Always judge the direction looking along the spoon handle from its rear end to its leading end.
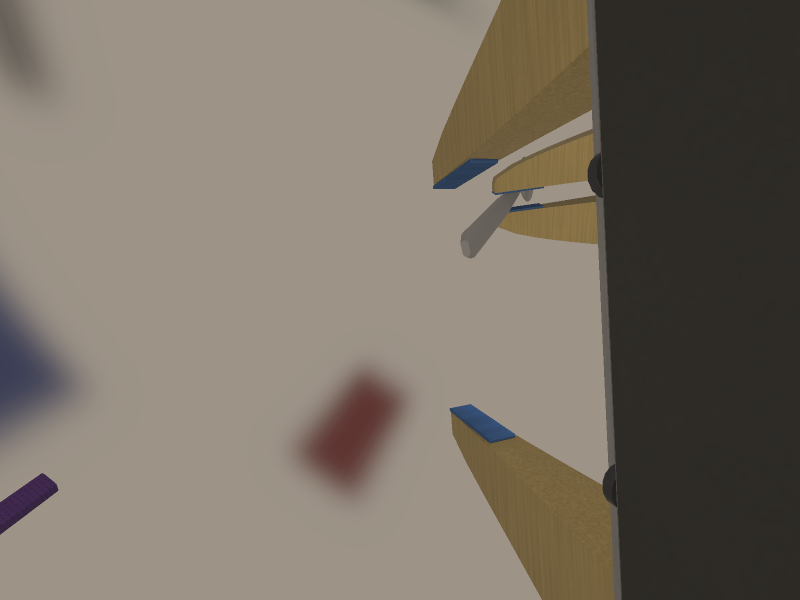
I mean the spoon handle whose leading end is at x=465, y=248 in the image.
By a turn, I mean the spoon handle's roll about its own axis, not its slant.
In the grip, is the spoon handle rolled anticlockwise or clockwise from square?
clockwise
